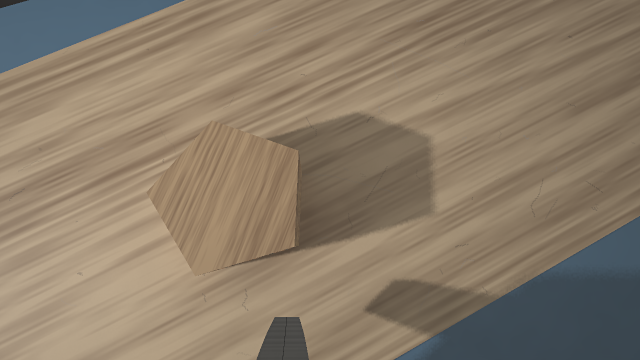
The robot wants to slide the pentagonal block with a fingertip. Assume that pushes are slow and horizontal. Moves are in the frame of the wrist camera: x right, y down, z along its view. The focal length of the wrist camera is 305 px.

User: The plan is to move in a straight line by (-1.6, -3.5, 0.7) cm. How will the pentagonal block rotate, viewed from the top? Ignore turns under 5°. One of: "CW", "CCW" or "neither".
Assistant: neither
